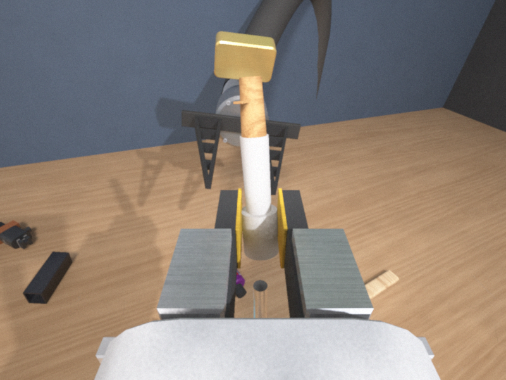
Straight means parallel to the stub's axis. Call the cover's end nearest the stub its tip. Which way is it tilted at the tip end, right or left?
right

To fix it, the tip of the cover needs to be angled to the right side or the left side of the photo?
It needs to be angled to the left side.

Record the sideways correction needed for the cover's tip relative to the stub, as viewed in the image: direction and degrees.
Left, 3°

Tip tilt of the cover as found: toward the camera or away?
As found, the tip is tilted 12° toward the camera.

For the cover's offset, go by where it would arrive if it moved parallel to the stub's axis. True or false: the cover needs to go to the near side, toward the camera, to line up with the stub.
True

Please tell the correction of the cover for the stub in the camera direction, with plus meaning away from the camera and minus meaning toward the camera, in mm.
-10.1 mm

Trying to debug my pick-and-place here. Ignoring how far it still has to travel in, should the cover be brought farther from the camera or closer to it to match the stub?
Closer
